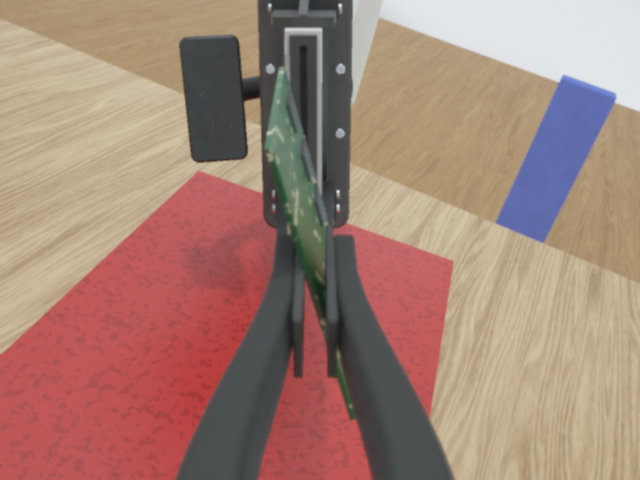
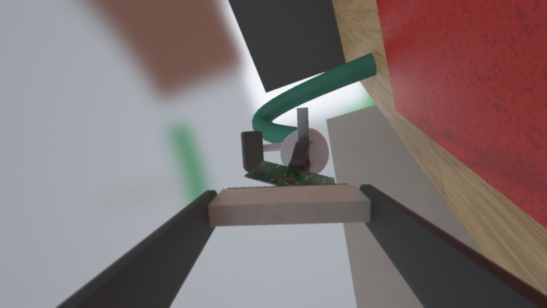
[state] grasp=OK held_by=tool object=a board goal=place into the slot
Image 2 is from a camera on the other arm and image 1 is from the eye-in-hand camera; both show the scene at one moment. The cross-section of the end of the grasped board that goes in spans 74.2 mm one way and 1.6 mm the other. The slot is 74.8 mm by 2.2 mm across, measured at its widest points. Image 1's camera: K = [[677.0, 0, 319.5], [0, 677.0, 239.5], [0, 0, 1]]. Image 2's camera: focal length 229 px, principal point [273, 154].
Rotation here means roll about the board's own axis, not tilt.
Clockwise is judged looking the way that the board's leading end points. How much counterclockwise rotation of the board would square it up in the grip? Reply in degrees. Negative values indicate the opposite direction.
-15
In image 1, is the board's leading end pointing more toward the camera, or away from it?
away
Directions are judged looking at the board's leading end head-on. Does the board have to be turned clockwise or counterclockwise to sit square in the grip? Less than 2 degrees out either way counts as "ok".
counterclockwise
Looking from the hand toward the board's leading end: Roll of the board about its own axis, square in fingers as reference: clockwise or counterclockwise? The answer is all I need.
counterclockwise
